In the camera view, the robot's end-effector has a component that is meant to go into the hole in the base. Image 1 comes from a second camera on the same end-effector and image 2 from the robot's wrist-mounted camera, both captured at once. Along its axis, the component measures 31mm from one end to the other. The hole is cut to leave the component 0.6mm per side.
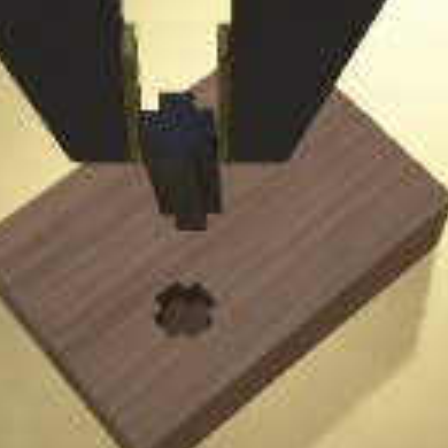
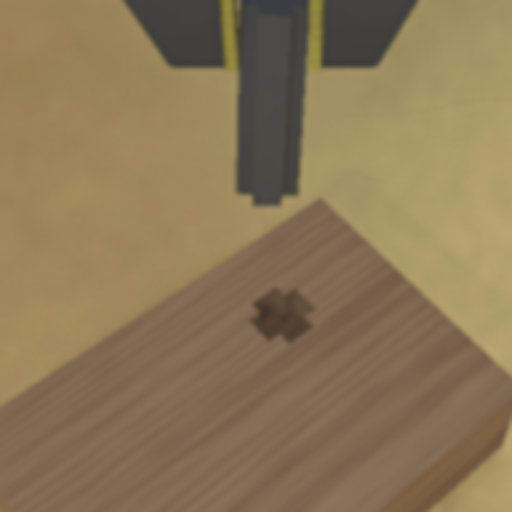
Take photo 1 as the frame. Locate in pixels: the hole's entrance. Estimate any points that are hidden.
[184, 309]

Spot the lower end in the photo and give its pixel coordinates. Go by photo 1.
[191, 200]

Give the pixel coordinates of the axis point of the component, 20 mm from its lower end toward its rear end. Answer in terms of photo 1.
[182, 155]

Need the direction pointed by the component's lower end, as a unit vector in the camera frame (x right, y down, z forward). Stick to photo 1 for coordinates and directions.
[0.05, 0.32, 0.95]

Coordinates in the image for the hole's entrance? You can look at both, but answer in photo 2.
[282, 314]

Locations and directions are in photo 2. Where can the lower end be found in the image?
[267, 185]

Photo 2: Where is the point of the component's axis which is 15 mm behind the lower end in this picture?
[270, 100]

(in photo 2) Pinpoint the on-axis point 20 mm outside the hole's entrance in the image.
[283, 243]

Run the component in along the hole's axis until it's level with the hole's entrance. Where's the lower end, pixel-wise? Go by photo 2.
[267, 325]

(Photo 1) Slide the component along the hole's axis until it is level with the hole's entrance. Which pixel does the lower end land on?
[199, 298]

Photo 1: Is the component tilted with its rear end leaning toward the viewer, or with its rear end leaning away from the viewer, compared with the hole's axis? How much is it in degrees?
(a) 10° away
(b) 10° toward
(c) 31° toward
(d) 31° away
b

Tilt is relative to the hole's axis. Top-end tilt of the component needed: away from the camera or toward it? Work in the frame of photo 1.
The top end needs tilting 10° away from the camera.

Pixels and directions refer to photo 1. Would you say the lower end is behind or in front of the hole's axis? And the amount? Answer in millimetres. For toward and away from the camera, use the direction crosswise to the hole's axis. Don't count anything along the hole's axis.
2 mm behind

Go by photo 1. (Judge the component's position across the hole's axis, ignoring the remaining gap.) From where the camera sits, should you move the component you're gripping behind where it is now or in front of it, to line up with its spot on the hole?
In front

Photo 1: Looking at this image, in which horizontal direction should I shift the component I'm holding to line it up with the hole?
To the left.

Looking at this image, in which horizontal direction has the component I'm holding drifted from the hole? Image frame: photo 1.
To the right.

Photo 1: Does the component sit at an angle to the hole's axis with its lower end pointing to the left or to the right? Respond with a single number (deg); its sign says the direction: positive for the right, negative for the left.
+3

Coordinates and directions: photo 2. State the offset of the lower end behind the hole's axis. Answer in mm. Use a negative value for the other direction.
-2

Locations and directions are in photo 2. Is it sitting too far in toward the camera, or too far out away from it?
Too far in toward the camera
